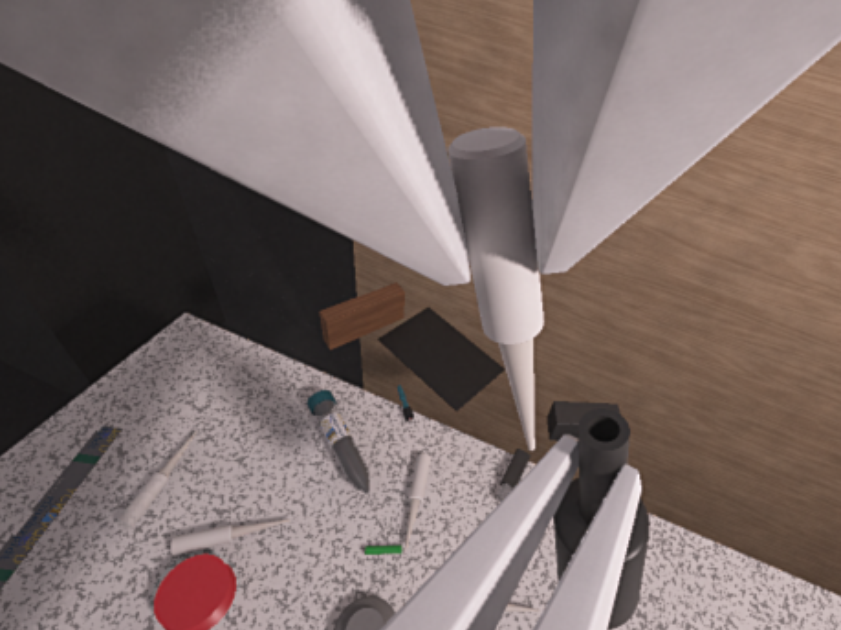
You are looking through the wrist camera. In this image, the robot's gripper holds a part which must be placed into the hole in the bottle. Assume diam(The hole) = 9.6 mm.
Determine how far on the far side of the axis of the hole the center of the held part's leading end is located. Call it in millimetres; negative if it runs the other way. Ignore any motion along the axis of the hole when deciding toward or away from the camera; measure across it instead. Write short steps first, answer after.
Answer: Tip at (531, 447), hole at (603, 428)
Gap along the axis ≈ 9.9 mm
Pushed straight in, it lands at (533, 468)
Its miss has a component of 41.4 px nearer to the camera
Scale that way ≈ 2.92 px/mm
Offset = 41.4 / 2.92 = 14.2 mm
Final answer: -14.2

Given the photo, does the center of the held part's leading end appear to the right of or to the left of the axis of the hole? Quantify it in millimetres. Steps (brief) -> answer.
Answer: Tip at (531, 447), hole at (603, 428)
Gap along the axis ≈ 9.9 mm
Pushed straight in, it lands at (533, 468)
Its miss has a component of 71.3 px to the left
Scale that way ≈ 3.4 px/mm
Offset = 71.3 / 3.4 = 21.0 mm
Final answer: 21.0 mm left

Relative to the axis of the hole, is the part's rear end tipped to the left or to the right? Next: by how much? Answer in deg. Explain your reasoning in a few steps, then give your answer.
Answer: Tip at (531, 447)
50 mm back along its center line: (510, 306)
If it were straight, that would be at (516, 305)
The difference has a component of 6.0 px to the left
At about 4.6 px/mm, that's 6.0 / 4.6 = 1.3 mm
Its rear end leans asin(1.3 / 50) = 1° that way, so its tip points to the right
Final answer: 1° left

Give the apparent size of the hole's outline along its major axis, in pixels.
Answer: 32

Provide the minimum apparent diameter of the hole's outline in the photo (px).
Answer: 26

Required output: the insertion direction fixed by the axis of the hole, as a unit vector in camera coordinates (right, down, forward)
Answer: [0.10, 0.82, 0.57]

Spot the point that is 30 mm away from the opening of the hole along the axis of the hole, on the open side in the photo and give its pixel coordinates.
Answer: (606, 358)

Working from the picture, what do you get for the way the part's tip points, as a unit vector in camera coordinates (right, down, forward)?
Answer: [0.13, 0.81, 0.57]
